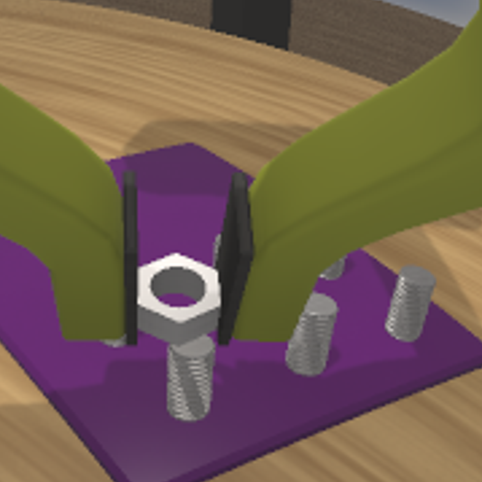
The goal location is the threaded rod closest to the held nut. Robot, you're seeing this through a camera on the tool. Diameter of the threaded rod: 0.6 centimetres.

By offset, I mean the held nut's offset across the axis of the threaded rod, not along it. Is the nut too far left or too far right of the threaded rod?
left
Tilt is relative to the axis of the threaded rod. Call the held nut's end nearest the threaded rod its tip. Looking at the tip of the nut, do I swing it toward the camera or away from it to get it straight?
Toward
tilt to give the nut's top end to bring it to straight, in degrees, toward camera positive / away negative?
-16.0°
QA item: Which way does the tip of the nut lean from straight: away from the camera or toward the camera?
The tip leans 16.0° away from the camera.
